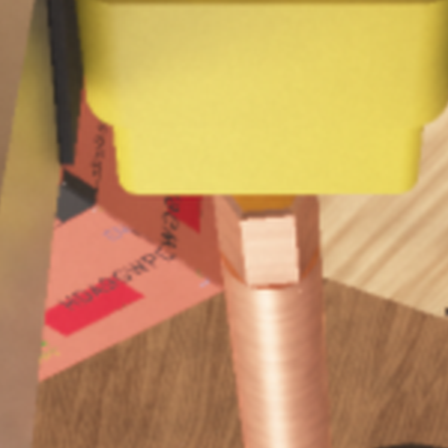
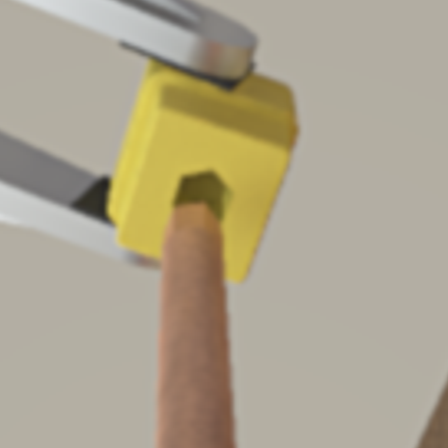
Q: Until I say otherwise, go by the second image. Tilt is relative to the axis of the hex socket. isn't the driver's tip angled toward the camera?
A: no

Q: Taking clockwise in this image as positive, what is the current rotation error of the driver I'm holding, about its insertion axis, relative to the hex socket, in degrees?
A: +4°

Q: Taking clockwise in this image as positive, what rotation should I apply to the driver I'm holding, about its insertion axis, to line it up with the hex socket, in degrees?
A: -4°

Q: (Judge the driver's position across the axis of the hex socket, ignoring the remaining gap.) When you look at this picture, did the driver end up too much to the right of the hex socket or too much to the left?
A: left

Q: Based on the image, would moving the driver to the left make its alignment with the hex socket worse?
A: Yes

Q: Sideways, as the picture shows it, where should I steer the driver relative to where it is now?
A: Further right
